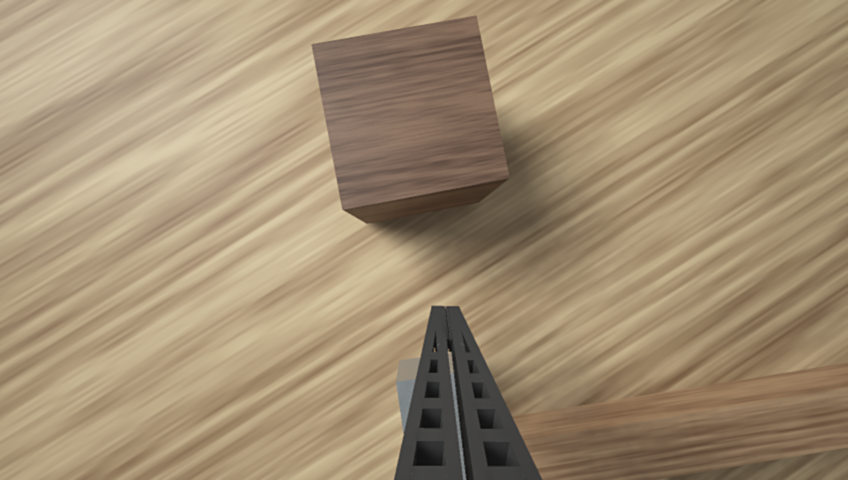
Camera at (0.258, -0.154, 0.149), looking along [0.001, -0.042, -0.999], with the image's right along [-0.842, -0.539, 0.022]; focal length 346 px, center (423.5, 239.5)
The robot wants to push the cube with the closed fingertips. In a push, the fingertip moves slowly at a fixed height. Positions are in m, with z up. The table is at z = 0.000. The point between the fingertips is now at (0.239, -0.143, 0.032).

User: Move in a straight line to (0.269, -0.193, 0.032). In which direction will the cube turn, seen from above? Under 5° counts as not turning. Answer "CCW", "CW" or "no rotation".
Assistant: CCW
